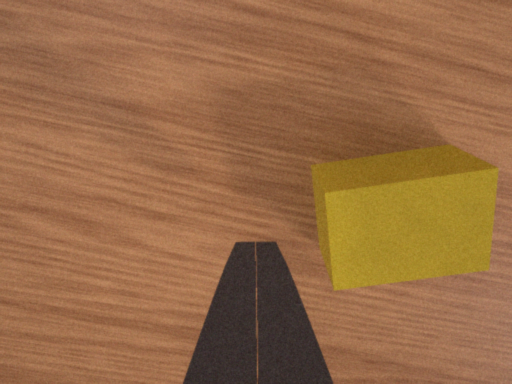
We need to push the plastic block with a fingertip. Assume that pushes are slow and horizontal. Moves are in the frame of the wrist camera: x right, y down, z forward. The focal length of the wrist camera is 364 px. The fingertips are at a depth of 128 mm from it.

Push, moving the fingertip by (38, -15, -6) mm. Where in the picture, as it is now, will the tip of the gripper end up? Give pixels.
(369, 204)

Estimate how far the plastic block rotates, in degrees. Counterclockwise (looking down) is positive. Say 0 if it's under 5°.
-18
